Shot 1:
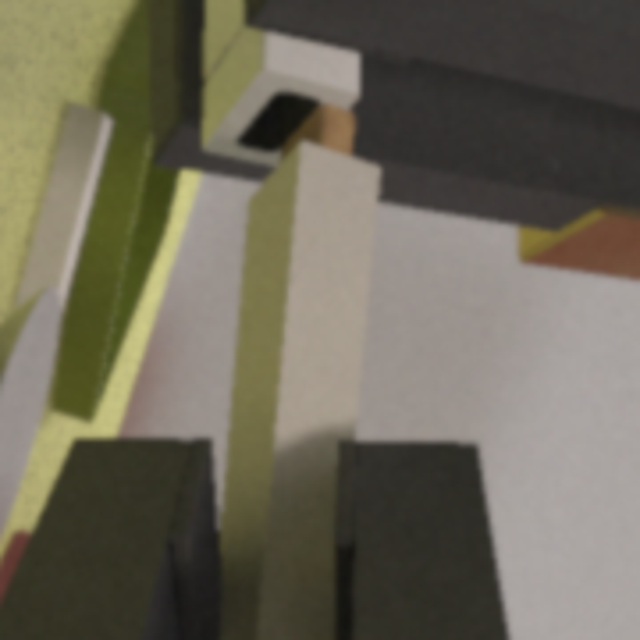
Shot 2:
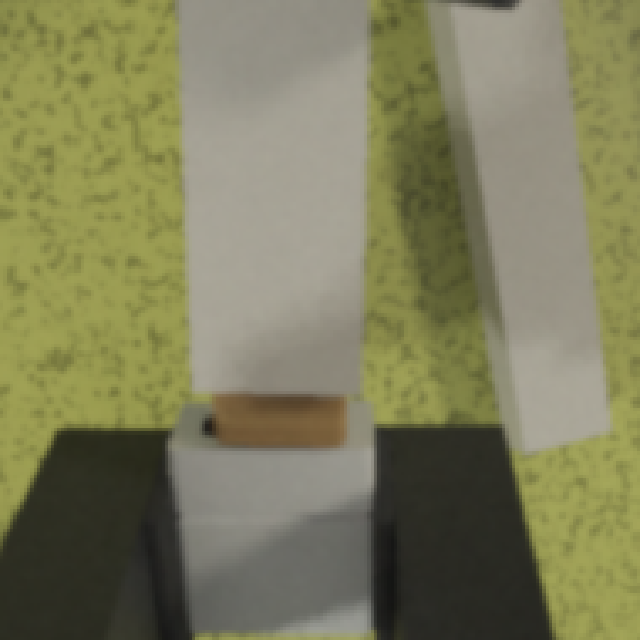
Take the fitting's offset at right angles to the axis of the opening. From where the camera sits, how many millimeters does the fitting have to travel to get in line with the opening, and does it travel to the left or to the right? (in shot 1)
4.6 mm, to the left

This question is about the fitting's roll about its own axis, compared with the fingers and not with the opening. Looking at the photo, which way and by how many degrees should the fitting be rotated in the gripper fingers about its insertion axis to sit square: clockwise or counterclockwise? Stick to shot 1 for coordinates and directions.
counterclockwise, 27°

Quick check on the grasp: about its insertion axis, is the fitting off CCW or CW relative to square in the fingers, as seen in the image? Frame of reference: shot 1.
CW

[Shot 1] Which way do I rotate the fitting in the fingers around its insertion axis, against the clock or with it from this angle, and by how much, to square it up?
Against the clock, 27°

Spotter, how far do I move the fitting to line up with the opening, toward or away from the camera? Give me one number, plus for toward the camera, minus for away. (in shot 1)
+0.8 mm

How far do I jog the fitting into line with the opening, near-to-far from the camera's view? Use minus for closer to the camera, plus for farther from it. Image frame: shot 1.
-0.8 mm

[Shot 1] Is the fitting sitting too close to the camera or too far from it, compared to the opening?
Too far

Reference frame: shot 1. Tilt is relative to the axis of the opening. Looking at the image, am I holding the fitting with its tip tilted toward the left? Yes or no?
No

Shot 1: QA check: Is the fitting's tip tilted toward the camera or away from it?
The tip is tilted 4° away from the camera.

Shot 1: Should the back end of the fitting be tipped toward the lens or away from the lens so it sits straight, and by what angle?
Away from the lens, 4°

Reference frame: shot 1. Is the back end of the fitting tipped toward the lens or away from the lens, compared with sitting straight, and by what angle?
Toward the lens, 4°
